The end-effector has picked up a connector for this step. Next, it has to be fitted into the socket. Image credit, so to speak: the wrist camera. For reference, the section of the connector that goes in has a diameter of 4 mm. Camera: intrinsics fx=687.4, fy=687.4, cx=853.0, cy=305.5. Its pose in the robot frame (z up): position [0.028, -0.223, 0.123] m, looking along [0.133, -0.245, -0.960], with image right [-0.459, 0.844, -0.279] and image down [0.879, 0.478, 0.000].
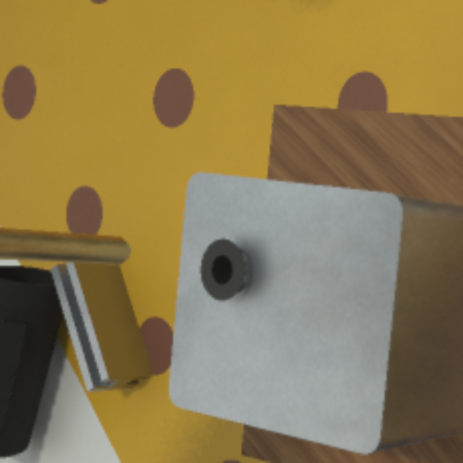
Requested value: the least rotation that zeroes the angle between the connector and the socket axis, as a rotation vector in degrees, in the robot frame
[0, 0, 0]
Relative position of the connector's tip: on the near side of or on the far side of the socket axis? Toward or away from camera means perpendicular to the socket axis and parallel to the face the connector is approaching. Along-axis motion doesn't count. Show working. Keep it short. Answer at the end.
Tip at [124, 250], socket at [222, 269]
Gap along the axis ≈ 10.7 mm
Pushed straight in, it lands at [212, 256]
Its miss has a component of 10.7 px to the far side
Scale that way ≈ 4.47 px/mm
Offset = 10.7 / 4.47 = 2.4 mm
=> far side
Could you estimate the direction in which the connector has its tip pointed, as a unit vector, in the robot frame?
[0.00, 0.00, -1.00]
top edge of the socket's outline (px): [223, 255]
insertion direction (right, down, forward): [0.28, 0.00, 0.96]
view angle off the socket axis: 59 degrees
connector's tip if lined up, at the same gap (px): [134, 266]
